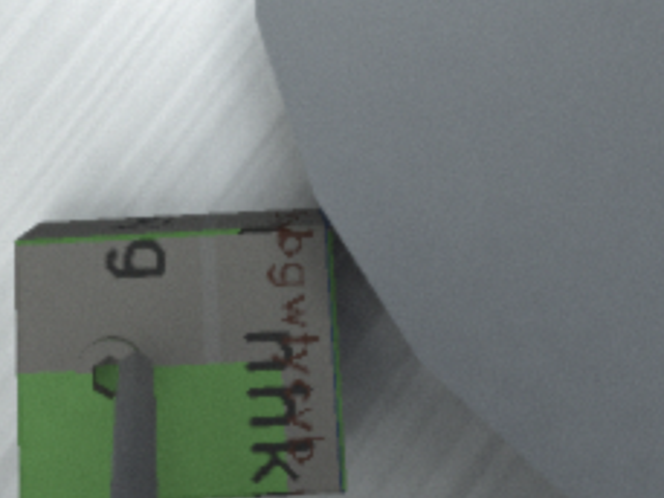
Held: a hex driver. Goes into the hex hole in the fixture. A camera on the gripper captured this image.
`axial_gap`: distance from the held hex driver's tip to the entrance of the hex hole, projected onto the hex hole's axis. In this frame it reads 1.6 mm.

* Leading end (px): (136, 370)
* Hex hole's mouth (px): (110, 377)
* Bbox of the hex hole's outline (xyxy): [92, 356, 128, 398]
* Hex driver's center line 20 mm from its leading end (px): (134, 440)
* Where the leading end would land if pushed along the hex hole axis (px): (137, 367)
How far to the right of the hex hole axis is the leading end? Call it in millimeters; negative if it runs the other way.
+2.4
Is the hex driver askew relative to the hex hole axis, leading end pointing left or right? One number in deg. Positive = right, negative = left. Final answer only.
-3
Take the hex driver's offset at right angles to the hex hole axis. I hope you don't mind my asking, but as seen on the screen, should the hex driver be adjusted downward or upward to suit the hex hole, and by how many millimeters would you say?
Downward, 0.8 mm
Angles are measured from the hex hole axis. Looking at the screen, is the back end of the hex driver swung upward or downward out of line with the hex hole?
downward
